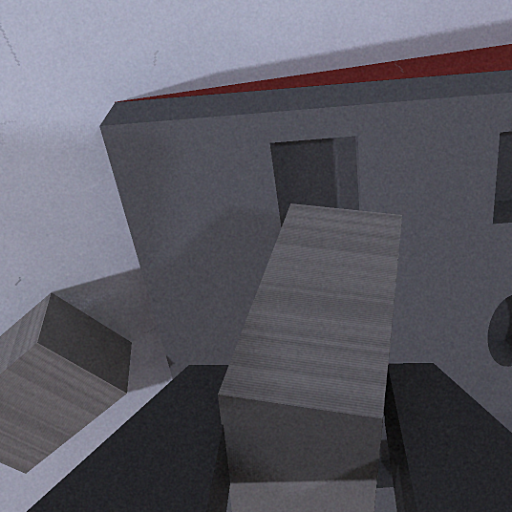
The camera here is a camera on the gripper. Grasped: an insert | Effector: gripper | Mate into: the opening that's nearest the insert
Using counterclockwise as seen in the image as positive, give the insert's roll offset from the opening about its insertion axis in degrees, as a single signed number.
-5
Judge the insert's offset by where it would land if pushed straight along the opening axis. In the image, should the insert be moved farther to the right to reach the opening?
No
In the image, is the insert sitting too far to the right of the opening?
Yes
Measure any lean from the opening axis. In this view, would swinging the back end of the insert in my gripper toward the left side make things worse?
Yes
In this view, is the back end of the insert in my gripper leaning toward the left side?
Yes
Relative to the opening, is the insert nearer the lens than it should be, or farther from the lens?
Nearer
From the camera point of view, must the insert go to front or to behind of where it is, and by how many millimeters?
To behind, 4 mm
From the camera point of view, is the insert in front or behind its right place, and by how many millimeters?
In front, 4 mm
